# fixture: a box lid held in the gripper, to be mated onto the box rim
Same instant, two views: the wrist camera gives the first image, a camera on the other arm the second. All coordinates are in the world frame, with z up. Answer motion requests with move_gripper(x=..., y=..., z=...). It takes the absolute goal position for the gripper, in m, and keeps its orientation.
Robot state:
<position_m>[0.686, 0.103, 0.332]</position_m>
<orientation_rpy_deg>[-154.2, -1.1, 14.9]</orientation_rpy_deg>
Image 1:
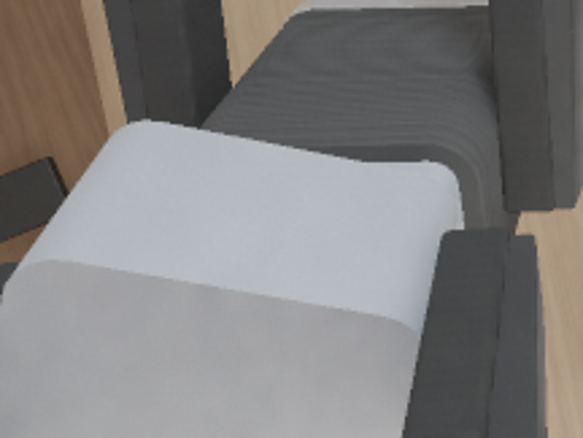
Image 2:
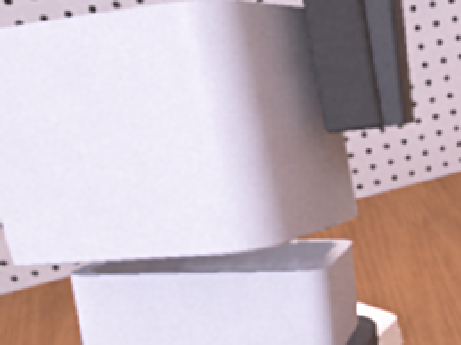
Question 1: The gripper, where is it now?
[0.686, 0.103, 0.332]
